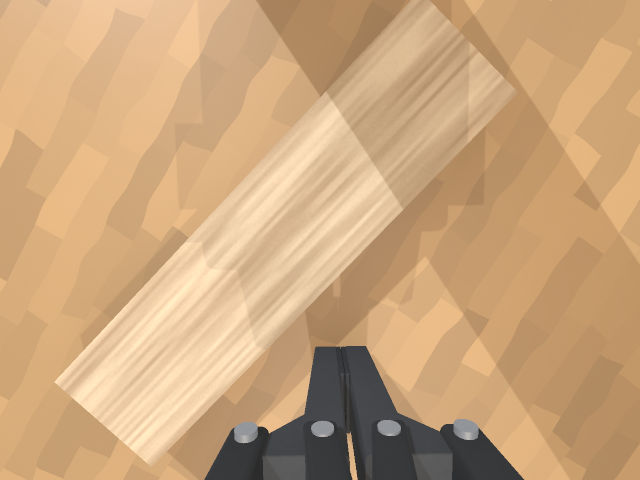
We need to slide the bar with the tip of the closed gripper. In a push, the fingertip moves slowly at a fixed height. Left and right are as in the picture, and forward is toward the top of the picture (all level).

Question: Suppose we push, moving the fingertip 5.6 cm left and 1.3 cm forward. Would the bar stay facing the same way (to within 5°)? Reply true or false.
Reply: false

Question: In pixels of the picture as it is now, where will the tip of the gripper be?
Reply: (173, 333)

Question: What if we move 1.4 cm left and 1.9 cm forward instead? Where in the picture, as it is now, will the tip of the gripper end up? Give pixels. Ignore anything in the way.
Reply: (299, 317)

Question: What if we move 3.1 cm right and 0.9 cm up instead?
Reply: (442, 384)
